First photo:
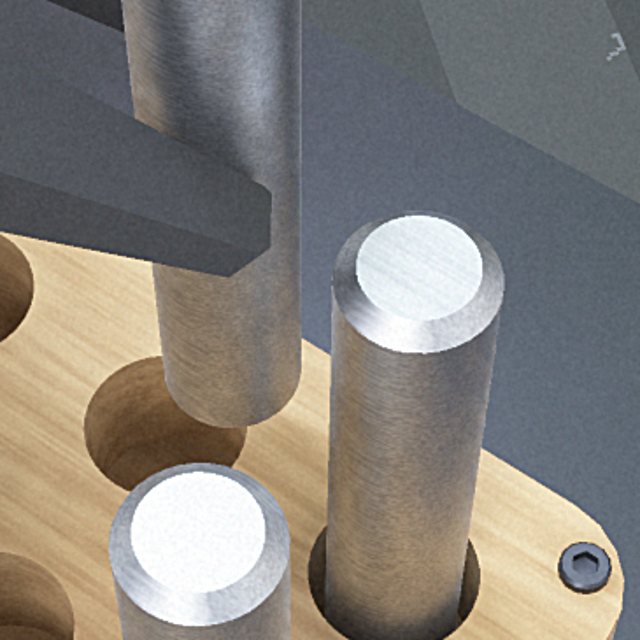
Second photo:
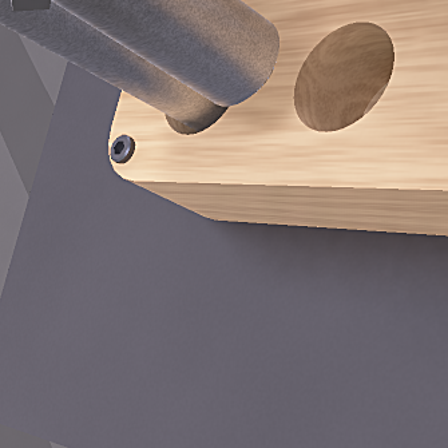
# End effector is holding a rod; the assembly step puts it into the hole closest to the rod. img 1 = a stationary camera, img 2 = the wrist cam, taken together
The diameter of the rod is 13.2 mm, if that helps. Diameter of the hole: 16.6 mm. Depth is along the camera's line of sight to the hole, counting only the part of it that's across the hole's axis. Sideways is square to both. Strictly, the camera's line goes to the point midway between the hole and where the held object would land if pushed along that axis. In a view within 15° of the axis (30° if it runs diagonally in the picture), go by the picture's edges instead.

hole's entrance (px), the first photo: (165, 425)
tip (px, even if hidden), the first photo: (233, 375)
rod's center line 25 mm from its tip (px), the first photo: (225, 239)
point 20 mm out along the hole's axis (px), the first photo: (154, 320)
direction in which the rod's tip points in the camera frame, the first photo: [0.07, 0.47, 0.88]
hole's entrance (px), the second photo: (342, 77)
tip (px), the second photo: (249, 68)
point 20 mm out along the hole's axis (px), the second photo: (256, 19)
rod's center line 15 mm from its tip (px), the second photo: (179, 20)
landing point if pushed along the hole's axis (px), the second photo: (299, 99)
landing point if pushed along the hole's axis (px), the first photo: (236, 437)
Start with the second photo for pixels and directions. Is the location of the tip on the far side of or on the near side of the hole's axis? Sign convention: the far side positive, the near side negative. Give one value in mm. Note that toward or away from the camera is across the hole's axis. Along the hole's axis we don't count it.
+4.4
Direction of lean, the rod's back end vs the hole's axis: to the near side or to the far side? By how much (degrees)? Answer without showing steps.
2° to the far side
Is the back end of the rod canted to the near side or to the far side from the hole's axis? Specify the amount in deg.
2° to the far side
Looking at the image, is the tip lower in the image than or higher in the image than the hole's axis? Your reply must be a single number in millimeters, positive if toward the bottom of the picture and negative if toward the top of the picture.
+5.8
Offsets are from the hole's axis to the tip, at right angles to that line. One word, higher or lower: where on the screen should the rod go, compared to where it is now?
higher
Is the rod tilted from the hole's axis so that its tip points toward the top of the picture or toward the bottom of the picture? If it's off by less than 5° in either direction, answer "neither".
neither
